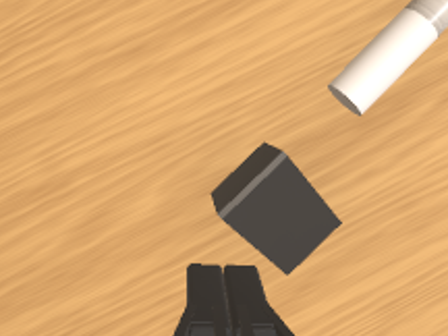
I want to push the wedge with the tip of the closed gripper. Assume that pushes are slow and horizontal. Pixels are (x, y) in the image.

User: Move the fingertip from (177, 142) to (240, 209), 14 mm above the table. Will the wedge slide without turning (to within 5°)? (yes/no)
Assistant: no
